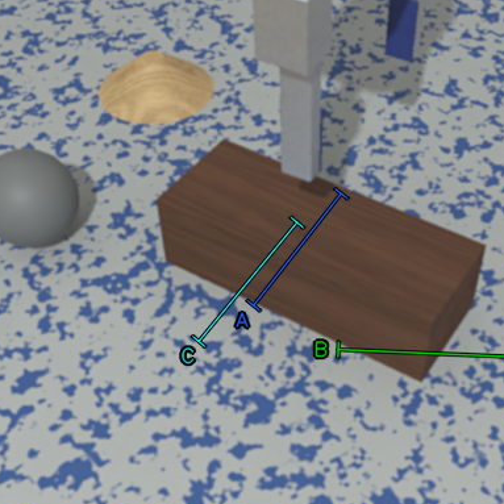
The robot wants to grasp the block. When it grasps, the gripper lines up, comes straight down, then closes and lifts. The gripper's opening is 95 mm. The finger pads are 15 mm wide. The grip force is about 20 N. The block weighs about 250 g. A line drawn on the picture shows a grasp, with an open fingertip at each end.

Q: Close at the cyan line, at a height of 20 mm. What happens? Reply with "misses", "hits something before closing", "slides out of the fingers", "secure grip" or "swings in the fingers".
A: hits something before closing
